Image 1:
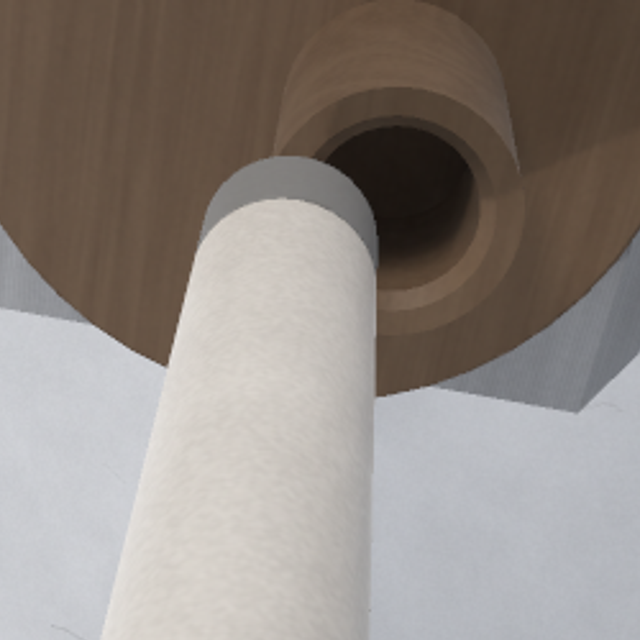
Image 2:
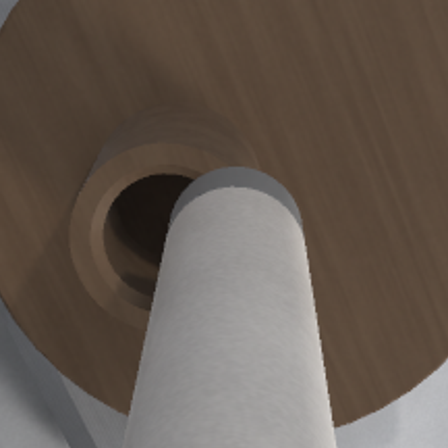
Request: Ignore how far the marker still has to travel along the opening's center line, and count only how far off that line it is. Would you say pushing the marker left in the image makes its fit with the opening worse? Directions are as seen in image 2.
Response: No
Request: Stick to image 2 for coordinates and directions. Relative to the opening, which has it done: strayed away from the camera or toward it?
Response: toward
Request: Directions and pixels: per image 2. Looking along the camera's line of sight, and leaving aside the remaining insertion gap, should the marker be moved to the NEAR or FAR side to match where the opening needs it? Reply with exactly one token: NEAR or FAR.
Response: FAR
